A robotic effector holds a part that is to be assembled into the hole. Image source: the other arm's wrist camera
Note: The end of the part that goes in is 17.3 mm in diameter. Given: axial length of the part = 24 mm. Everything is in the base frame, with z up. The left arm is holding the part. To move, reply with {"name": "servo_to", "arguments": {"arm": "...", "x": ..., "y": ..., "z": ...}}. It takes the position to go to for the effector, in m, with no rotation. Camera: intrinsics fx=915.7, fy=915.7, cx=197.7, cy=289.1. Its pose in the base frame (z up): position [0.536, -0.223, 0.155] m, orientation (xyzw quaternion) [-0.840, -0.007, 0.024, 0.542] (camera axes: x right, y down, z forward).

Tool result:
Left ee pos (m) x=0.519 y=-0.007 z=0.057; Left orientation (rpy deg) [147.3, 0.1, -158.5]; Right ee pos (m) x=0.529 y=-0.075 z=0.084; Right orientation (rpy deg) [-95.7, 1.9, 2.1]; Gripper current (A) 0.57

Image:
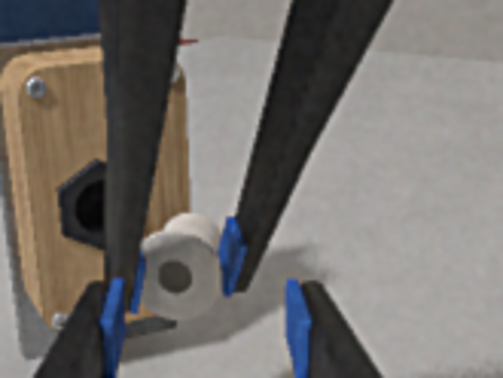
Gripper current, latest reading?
0.57 A
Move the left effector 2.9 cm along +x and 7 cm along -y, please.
{"name": "servo_to", "arguments": {"arm": "left", "x": 0.548, "y": -0.077, "z": 0.057}}
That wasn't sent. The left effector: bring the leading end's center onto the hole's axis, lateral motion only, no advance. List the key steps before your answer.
Now at x=0.519 y=-0.007 z=0.057
Move by x=-0.010 y=-0.005 z=-0.002
x: 0.519 - 0.010 = 0.509
y: -0.007 - 0.005 = -0.012
z: 0.057 - 0.002 = 0.055
Answer: {"name": "servo_to", "arguments": {"arm": "left", "x": 0.509, "y": -0.012, "z": 0.055}}
